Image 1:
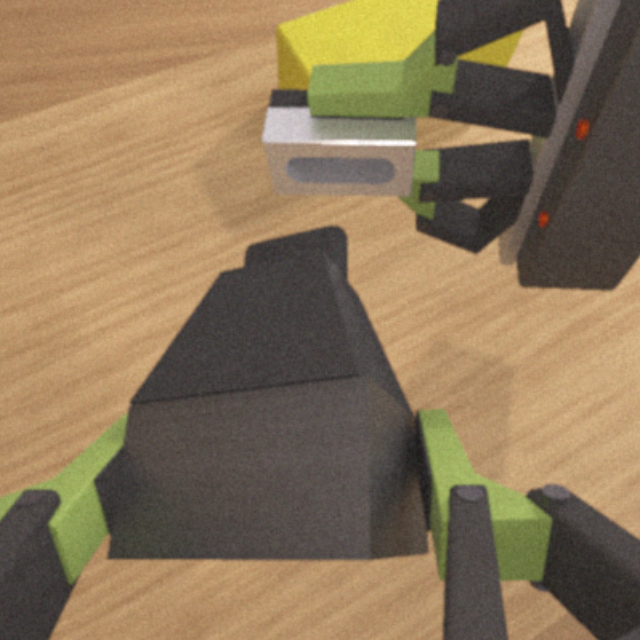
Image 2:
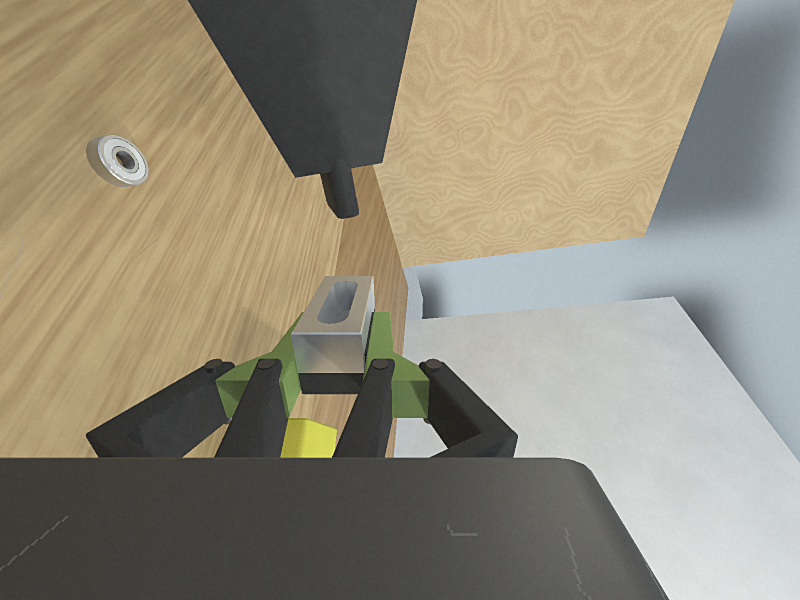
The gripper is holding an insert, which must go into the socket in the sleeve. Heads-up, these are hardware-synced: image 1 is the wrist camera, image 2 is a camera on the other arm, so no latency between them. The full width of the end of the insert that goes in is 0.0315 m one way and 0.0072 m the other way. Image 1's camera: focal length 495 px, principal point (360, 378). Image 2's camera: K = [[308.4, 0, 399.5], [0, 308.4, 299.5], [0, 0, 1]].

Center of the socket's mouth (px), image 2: (339, 299)
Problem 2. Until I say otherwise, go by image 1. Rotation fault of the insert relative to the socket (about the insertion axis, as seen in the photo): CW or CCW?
CCW
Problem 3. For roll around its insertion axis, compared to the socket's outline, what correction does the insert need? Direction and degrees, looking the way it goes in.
Clockwise 19°
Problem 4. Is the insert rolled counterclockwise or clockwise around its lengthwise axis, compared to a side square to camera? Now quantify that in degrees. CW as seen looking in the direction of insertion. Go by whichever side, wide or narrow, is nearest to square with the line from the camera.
Counterclockwise, 29°
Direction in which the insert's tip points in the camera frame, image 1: [-0.01, -0.95, 0.31]
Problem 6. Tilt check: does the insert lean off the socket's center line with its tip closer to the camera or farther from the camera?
Closer
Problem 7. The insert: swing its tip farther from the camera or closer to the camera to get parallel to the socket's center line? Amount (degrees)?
Farther, 7°
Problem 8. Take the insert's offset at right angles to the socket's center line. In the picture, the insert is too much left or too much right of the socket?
Too much left
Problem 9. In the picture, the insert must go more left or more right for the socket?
More right
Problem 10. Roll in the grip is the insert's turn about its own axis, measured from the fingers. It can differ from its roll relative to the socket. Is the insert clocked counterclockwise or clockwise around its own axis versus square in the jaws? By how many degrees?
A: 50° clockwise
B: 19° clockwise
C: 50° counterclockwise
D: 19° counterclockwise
D
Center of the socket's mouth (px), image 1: (340, 170)
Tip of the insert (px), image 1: (295, 241)
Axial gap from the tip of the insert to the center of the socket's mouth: 0.0295 m
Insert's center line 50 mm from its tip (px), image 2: (301, 21)
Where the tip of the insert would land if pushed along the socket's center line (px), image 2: (348, 286)
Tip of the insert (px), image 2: (342, 209)
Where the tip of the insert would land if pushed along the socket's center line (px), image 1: (304, 166)
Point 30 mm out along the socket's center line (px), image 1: (334, 247)
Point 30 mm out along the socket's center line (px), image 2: (331, 213)
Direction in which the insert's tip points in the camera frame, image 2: [0.13, 0.87, 0.48]
